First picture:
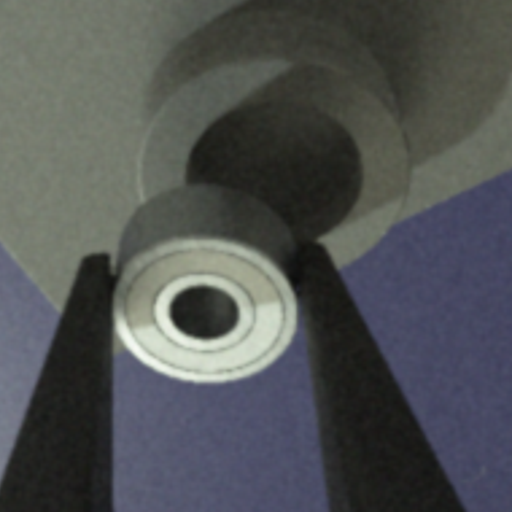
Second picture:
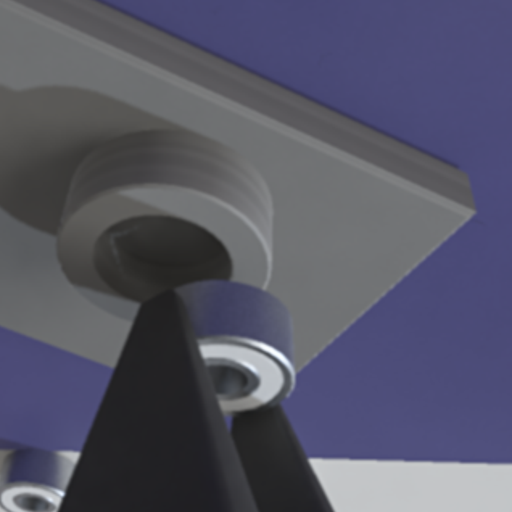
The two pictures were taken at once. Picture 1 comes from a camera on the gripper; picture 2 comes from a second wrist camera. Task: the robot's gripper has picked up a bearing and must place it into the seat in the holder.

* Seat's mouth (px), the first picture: (273, 177)
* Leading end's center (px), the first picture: (206, 257)
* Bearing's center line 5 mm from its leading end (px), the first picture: (205, 289)
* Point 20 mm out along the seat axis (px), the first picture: (291, 304)
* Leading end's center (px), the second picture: (221, 323)
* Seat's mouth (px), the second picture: (161, 263)
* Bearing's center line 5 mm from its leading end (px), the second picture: (220, 356)
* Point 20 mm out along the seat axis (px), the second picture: (143, 392)
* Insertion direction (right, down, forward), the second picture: [0.12, -0.64, 0.76]
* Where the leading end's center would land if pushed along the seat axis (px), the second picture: (224, 284)
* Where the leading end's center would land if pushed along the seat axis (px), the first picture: (204, 218)

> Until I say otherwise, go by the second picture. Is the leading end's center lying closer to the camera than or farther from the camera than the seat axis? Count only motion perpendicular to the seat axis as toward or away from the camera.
Farther

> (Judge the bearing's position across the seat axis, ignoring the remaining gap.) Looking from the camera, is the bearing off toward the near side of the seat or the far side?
Far side

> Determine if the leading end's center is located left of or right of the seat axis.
Right

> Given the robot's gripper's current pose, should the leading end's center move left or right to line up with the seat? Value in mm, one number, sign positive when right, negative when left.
-8.9

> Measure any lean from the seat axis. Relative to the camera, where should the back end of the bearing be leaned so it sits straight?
Toward the camera

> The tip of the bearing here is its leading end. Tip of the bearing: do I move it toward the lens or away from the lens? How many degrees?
Away from the lens, 2°

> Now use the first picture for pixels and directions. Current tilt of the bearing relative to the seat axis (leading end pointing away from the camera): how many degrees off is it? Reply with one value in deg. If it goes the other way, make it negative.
0
